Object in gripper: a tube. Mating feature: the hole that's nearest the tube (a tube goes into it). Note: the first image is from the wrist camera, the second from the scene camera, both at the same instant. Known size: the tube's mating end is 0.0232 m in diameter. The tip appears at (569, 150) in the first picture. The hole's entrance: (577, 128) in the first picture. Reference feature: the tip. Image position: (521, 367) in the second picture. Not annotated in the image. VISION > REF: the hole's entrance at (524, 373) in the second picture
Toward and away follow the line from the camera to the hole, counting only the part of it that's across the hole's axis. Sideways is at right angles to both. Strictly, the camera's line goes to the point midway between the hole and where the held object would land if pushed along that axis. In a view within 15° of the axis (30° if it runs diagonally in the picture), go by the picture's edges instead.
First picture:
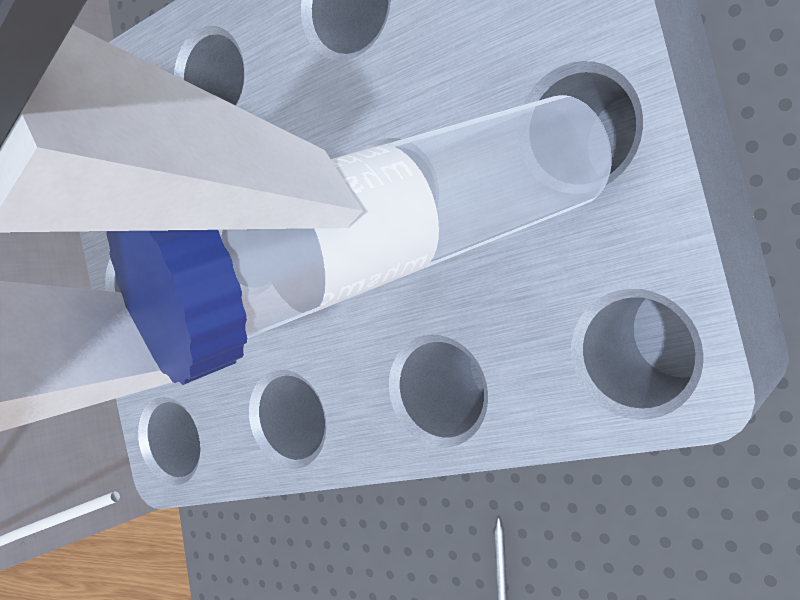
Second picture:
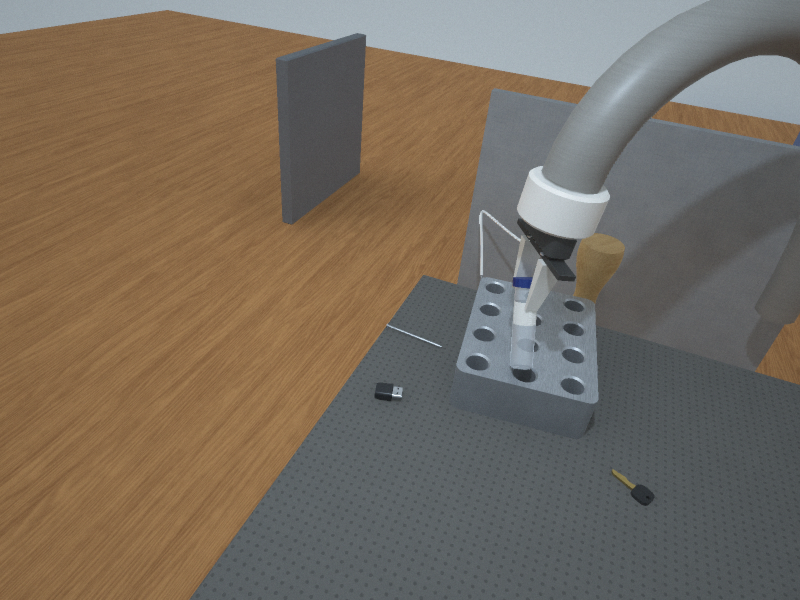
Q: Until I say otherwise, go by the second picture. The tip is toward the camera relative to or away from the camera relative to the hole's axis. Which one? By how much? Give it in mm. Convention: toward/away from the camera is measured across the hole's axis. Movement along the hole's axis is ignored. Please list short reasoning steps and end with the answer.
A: The second picture: tip at (521, 367), hole at (524, 373)
The first picture: tip at (569, 150), hole at (577, 128)
Let g be the gap along the axis, d the offset away from the second picture's camera, and s the offset to the right in the second picture
s ≈ -5.2 mm
In the second picture it looks 4.7 mm out along the axis: 0.76 g + 0.65 d = 4.7
In the first picture it looks 0.1 mm out along the axis: 0.35 g + 0.83 d + 0.43 s = 0.1
Solving: g = 5.9 mm, d = 0.3 mm
Answer: Away, 0.3 mm

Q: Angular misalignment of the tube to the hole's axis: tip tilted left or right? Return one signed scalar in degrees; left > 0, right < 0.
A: -12

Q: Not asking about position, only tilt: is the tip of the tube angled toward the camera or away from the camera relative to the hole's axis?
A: Toward
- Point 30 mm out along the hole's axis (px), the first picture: (521, 112)
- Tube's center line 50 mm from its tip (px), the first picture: (379, 215)
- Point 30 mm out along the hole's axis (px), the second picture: (531, 351)
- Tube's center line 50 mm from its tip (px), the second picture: (524, 320)
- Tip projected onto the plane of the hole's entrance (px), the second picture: (519, 371)
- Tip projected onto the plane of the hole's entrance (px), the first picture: (579, 152)

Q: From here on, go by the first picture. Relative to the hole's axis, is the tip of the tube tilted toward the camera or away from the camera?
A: Toward

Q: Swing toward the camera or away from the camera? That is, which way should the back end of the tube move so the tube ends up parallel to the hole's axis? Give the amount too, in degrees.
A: Toward, 18°
